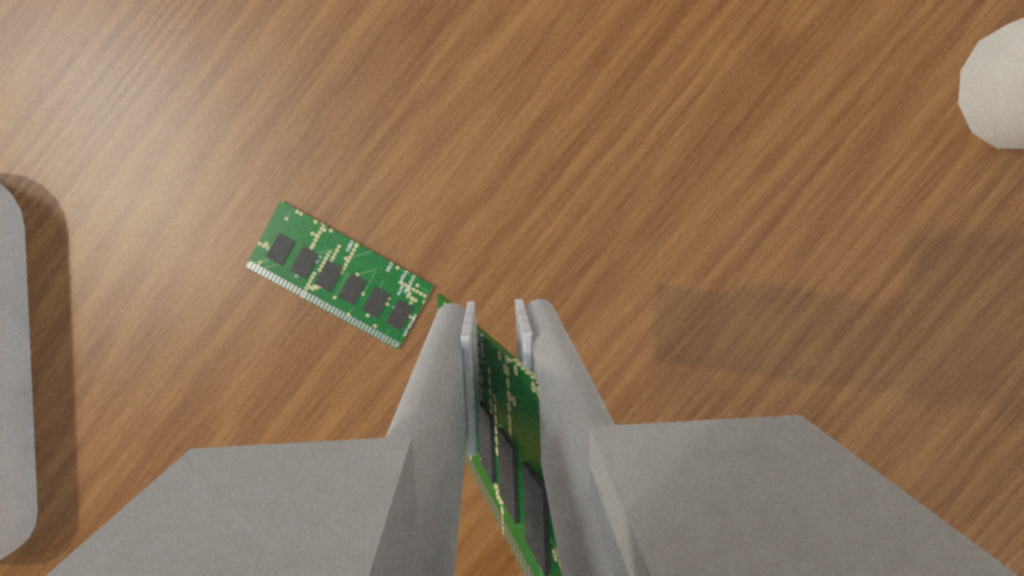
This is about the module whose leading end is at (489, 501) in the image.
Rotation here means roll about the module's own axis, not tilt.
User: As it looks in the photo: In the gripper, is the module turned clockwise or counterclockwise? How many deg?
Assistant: 16.5 degrees counterclockwise
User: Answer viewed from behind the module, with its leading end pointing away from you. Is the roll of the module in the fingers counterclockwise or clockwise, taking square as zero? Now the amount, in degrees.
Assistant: 16.5 degrees counterclockwise
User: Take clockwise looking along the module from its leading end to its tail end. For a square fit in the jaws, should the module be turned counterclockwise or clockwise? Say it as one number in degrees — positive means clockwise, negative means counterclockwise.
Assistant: -16.5
